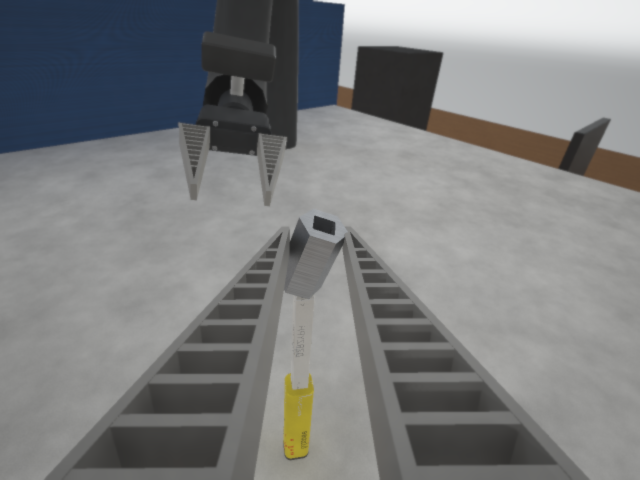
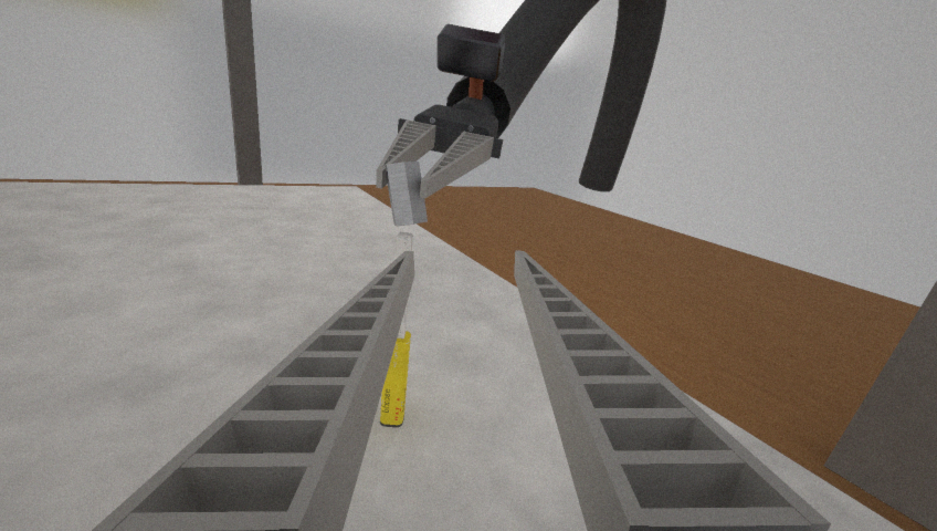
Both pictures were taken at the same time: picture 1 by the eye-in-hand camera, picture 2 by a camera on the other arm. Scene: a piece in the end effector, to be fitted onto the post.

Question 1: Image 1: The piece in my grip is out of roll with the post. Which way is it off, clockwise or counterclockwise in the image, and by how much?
Clockwise, by 13°.
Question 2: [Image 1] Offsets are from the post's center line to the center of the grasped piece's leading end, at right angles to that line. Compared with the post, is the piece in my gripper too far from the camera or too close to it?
It's too close to the camera.
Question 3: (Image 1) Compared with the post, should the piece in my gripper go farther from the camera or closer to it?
It should go farther from the camera.
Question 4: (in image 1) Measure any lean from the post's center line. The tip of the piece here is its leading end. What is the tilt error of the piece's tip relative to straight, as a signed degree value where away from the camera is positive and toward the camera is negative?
+7°
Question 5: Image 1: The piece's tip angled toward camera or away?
away
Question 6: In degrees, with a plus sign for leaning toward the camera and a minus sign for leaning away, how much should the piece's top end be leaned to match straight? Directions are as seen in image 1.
-7°
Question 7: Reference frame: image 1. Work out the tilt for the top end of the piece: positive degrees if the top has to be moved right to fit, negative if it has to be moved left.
-15°
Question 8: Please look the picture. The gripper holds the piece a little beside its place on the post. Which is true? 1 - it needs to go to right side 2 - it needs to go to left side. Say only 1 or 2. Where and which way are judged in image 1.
1
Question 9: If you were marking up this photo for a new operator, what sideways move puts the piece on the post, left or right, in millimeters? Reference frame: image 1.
Right, 2.6 mm
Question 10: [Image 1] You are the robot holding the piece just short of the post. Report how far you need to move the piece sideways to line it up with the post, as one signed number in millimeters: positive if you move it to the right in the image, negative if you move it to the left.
+2.6 mm
